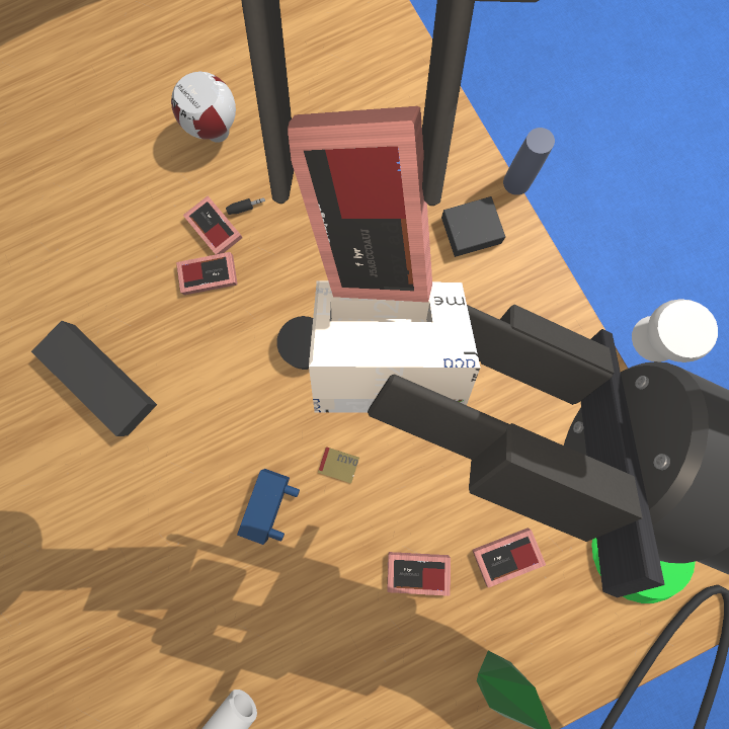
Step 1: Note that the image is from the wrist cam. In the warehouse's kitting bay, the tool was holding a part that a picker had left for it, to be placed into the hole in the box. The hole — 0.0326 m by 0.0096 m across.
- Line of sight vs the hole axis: 46°
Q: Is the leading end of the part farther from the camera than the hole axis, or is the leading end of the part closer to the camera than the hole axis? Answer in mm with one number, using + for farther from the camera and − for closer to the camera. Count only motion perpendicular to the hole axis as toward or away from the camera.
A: 4
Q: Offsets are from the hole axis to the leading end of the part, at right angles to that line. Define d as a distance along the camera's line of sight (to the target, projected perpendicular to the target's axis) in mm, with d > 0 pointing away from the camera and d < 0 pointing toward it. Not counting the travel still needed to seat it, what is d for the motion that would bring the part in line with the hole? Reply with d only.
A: -4
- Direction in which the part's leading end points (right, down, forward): [0.17, 0.61, 0.77]
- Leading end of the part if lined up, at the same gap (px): (381, 300)
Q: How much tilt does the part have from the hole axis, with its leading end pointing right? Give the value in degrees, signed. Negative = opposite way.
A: 11
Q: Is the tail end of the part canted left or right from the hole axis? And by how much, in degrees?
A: Left, 11°
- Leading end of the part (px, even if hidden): (382, 292)
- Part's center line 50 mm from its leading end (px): (352, 133)
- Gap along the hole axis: 5 mm
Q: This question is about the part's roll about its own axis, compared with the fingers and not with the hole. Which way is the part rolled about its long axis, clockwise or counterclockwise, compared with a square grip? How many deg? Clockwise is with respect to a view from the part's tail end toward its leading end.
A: Clockwise, 15°
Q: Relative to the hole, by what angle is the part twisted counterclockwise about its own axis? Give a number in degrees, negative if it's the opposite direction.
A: -15
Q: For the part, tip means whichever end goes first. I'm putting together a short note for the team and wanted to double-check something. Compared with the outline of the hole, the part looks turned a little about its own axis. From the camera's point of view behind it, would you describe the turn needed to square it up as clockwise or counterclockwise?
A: Counterclockwise
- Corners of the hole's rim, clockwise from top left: (330, 300), (429, 301), (432, 322), (329, 321)
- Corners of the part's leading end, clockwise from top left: (341, 282), (430, 287), (426, 302), (335, 297)
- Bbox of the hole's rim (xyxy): [329, 300, 432, 322]
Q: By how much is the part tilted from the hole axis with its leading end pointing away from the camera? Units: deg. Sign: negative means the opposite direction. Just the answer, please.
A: 1
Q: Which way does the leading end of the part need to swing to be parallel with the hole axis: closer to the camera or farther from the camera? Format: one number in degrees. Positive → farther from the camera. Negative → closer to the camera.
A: -1
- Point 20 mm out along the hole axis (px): (384, 261)
